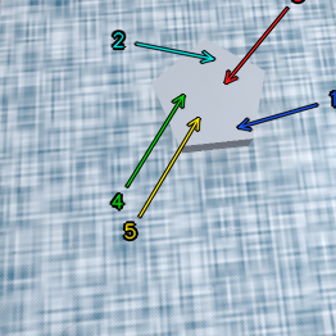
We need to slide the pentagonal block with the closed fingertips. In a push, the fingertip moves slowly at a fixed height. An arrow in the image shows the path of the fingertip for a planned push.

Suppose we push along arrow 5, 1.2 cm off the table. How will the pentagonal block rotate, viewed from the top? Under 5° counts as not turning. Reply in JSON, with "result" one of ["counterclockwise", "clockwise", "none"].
{"result": "none"}
